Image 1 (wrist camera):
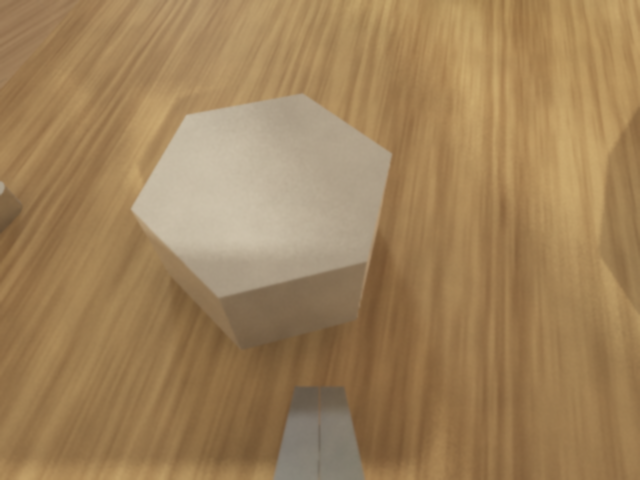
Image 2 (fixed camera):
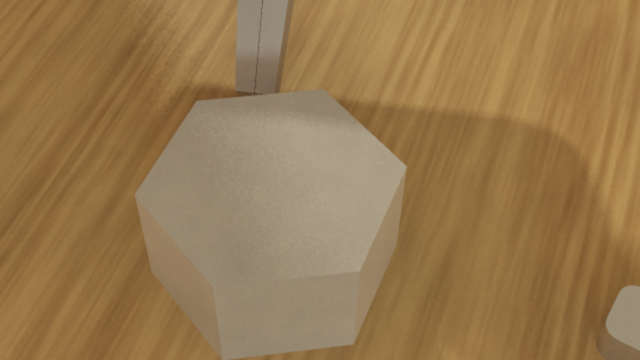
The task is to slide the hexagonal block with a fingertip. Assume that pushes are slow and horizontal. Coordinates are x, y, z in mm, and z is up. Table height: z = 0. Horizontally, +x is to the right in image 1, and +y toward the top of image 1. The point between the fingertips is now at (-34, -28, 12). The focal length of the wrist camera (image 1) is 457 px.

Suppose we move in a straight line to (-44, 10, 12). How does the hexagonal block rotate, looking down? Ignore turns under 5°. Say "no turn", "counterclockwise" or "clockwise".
no turn

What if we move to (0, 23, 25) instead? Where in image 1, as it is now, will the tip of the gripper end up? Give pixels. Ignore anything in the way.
(429, 227)

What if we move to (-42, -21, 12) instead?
(292, 381)

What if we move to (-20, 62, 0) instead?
(355, 182)

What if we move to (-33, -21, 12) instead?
(323, 379)
